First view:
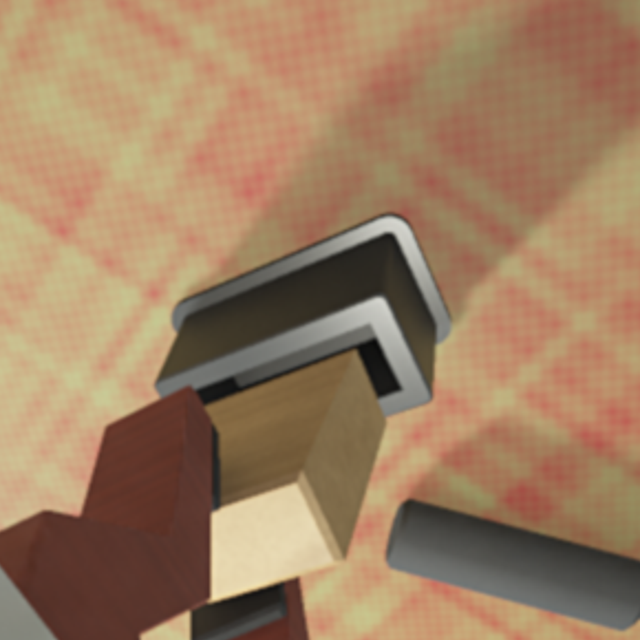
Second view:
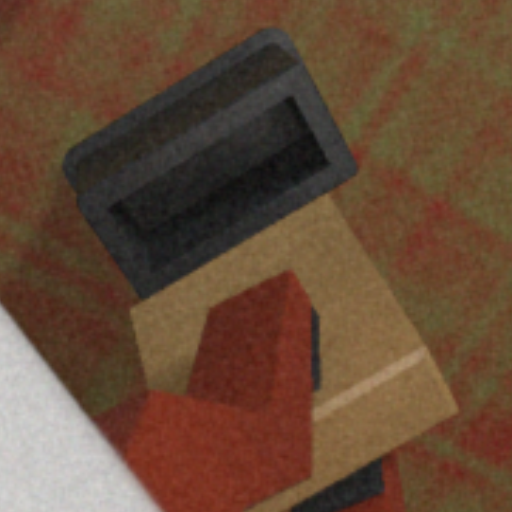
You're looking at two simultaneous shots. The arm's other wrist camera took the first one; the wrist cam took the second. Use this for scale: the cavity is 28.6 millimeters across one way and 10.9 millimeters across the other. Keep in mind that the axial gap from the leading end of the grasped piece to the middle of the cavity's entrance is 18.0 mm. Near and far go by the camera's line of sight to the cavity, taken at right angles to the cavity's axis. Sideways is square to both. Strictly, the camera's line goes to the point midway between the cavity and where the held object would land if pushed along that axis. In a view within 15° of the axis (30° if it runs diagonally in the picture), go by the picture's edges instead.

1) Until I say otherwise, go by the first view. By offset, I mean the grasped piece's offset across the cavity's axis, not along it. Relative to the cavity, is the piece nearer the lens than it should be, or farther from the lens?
Nearer
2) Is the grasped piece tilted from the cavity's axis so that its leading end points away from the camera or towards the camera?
Away
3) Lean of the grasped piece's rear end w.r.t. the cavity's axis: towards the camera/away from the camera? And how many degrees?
Towards, 9°
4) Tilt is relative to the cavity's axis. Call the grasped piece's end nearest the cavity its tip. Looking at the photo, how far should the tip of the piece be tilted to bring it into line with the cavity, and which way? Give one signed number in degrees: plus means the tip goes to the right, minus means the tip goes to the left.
-6°
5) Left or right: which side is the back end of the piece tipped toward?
Left
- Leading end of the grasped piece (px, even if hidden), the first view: [266, 422]
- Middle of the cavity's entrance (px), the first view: [289, 392]
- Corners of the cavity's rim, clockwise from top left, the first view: [180, 394], [370, 322], [403, 390], [217, 454]
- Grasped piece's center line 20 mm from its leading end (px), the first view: [225, 494]
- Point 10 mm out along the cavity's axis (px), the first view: [278, 432]
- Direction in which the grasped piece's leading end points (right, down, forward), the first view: [0.26, -0.44, 0.86]
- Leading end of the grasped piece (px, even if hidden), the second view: [245, 277]
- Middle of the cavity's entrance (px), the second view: [220, 186]
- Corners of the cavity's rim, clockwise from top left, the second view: [107, 208], [292, 94], [330, 165], [151, 274]
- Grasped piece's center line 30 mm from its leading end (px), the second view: [309, 426]
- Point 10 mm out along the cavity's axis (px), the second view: [229, 206]
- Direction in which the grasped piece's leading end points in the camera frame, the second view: [-0.26, -0.57, 0.78]
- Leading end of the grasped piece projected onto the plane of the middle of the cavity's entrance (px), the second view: [226, 234]
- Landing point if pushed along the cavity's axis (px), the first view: [287, 349]
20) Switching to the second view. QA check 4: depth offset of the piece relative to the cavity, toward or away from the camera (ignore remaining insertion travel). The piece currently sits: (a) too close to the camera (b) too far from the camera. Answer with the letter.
b
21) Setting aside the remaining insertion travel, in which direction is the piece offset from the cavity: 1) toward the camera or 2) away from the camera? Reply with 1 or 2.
2
